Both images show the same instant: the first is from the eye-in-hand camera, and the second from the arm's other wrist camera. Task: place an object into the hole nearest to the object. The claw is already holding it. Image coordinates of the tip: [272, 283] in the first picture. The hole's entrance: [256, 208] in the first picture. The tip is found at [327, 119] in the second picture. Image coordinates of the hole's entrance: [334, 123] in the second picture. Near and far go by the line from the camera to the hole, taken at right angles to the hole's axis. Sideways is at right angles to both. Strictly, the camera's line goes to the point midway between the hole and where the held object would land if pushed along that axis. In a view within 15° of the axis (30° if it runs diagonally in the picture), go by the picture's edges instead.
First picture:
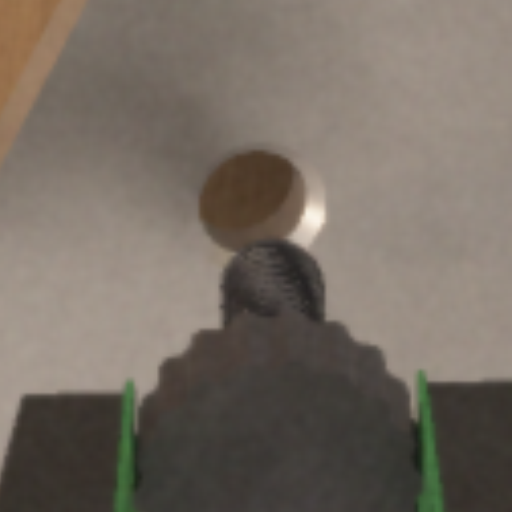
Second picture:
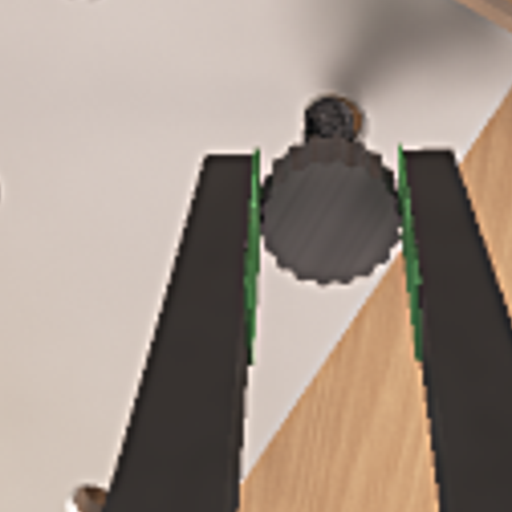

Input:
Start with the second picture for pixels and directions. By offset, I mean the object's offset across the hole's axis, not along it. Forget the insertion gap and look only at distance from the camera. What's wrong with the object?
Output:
Too close to the camera.

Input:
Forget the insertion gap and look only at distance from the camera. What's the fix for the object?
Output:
Move it away from the camera.

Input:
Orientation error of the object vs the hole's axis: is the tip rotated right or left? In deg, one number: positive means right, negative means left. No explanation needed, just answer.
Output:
-12

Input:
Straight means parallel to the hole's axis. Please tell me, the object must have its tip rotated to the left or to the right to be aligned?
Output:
To the right.
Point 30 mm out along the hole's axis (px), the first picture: [360, 386]
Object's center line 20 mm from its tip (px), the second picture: [329, 181]
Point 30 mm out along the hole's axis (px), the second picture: [289, 214]
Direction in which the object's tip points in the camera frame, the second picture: [-0.01, -0.33, 0.94]
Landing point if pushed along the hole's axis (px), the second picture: [335, 103]
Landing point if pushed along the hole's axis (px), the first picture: [254, 250]
